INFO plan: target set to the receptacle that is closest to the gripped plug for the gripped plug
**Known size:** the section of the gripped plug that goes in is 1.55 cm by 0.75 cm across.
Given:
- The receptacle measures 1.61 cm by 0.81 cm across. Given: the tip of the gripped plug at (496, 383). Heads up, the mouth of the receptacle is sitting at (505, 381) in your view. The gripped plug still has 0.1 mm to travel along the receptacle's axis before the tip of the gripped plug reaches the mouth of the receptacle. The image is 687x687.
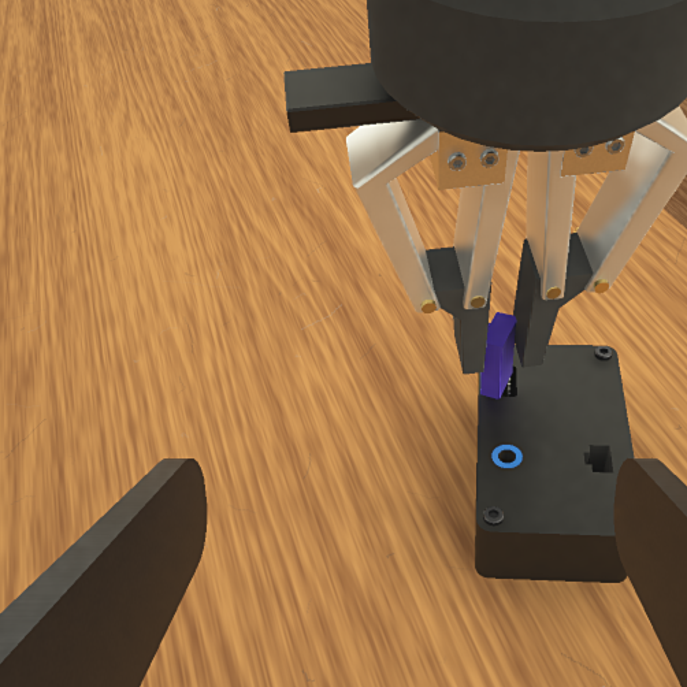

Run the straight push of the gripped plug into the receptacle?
Not yet. Twist the gripped plug 19 deg anticlockwise, as seen from its top. Shift the gripped plug 3.4 mm to the right and 1.7 mm away from the viewer. Then push it straight in.
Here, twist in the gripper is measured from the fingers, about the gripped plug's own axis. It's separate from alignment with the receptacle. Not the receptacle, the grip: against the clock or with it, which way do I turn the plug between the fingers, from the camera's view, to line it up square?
against
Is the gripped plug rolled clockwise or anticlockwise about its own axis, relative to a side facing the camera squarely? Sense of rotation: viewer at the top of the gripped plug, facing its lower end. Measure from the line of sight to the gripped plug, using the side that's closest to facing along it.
Clockwise
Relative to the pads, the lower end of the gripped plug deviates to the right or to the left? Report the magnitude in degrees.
Right, 1 deg
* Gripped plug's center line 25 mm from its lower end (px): (499, 332)
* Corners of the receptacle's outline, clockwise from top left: (495, 366), (516, 366), (517, 396), (495, 396)
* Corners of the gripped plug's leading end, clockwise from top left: (493, 367), (512, 372), (499, 400), (479, 394)
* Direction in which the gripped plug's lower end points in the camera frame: [0.05, 0.64, 0.76]
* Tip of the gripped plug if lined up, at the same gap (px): (505, 380)
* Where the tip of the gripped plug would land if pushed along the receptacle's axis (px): (496, 383)
